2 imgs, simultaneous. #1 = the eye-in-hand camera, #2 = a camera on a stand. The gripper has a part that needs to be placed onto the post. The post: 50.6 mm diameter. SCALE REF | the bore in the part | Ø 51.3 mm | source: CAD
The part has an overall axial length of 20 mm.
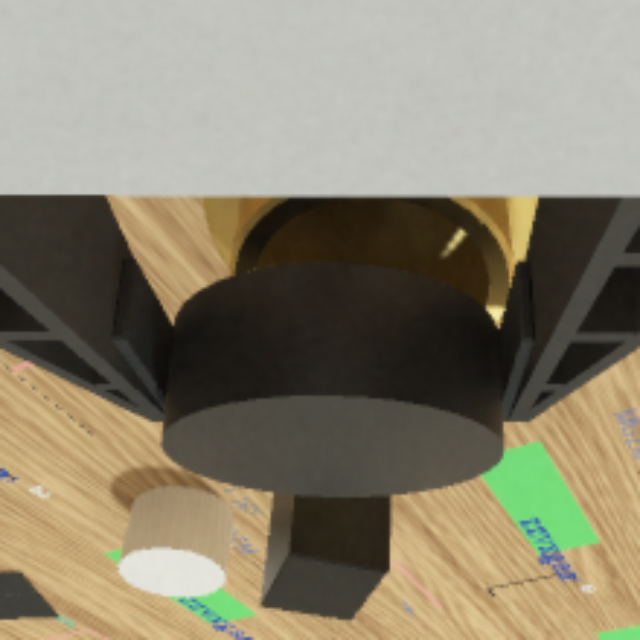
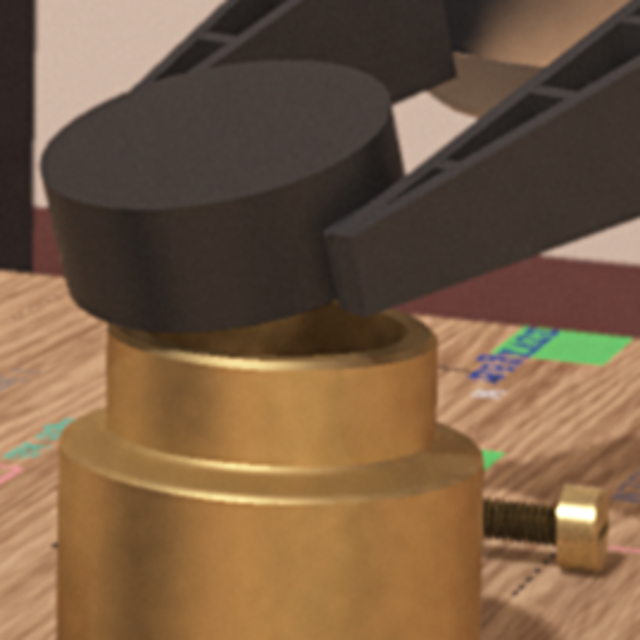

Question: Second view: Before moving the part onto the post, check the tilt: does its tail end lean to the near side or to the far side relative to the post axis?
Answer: near side
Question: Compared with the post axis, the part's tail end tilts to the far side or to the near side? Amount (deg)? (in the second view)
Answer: 13 degrees to the near side
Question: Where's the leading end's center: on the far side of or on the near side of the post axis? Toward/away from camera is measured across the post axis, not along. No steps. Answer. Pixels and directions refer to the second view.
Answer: far side
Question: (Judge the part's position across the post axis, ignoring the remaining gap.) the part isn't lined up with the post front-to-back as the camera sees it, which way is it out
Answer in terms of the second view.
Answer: back, away from the camera
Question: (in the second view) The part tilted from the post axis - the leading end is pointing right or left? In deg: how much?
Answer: 12 degrees right
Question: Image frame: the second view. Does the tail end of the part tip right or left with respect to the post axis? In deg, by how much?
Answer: 12 degrees left
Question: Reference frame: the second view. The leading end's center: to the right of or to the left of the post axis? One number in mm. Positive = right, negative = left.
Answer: -5.1
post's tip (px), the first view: (372, 290)
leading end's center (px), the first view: (338, 340)
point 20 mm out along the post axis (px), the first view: (369, 377)
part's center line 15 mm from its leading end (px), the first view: (335, 424)
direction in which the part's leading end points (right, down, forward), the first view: [0.00, -0.92, 0.38]
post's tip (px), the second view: (271, 325)
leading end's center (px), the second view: (239, 252)
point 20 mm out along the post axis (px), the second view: (274, 196)
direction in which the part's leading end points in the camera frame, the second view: [0.23, 0.94, 0.26]
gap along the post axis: 10.7 mm
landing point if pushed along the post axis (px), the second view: (238, 320)
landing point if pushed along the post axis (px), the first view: (341, 296)
